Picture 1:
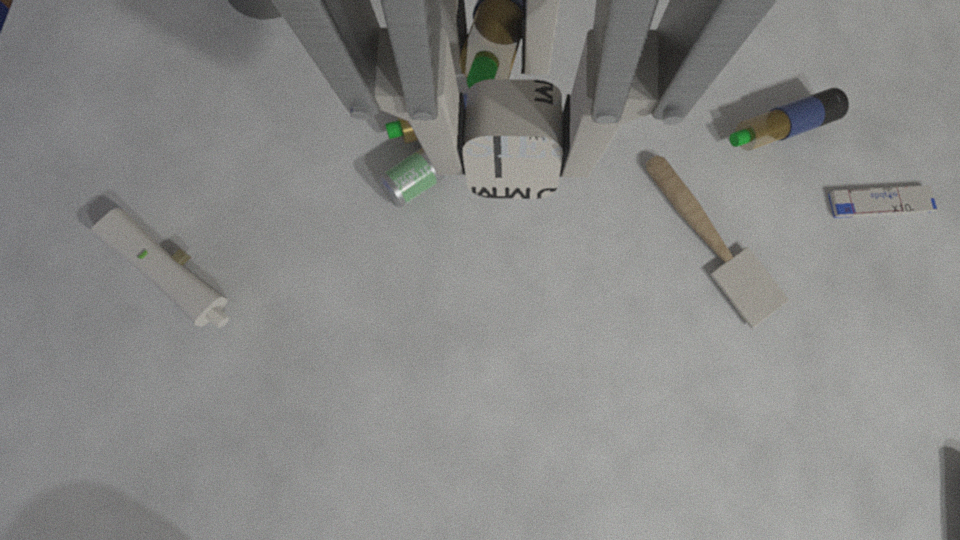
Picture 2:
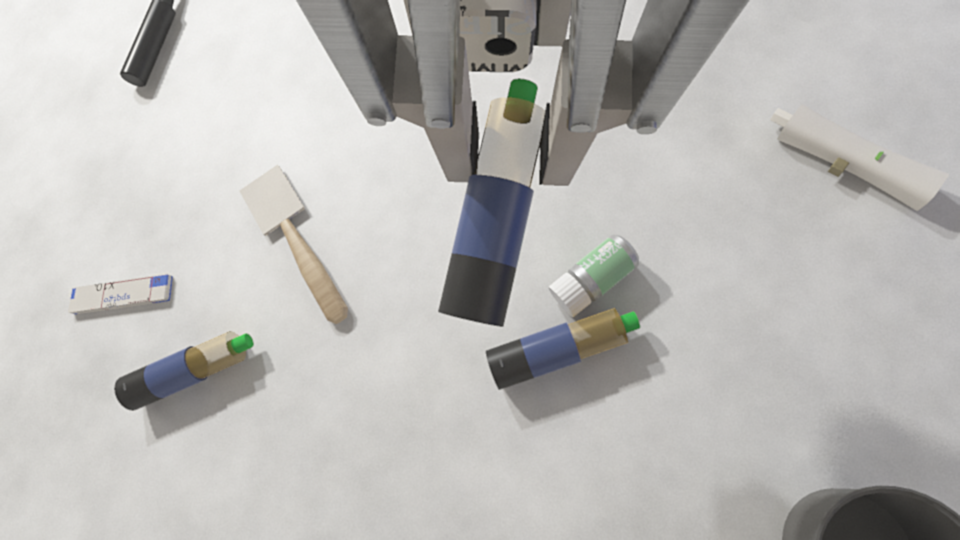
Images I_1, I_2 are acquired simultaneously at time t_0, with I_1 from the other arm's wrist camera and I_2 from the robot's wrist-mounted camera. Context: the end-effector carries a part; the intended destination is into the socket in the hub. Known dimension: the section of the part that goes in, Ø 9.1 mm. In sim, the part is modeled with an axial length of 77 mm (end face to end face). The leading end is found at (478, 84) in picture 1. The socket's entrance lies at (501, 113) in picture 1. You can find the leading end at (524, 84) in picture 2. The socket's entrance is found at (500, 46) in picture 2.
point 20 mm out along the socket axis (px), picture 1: (503, 66)
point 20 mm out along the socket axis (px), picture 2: (498, 104)
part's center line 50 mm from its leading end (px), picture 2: (489, 235)
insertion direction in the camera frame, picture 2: [0.05, -0.99, 0.15]
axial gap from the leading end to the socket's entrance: 12.6 mm
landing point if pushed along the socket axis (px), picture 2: (525, 48)
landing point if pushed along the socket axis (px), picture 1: (476, 114)

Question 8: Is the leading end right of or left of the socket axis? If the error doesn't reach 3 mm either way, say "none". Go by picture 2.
right

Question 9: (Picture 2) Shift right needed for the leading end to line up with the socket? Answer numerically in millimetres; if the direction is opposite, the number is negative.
-8.1

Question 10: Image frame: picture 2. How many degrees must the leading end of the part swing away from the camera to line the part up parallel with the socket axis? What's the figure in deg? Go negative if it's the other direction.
5.7

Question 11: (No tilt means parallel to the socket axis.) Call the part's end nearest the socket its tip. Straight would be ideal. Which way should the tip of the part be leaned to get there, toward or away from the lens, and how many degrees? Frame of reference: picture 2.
Away from the lens, 5.7°

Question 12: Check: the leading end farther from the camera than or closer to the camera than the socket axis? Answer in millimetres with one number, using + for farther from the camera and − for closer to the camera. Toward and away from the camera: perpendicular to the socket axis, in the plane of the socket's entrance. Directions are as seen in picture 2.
0.3

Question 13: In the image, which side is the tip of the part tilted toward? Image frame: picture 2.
Right

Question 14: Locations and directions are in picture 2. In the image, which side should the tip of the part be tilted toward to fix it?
Left
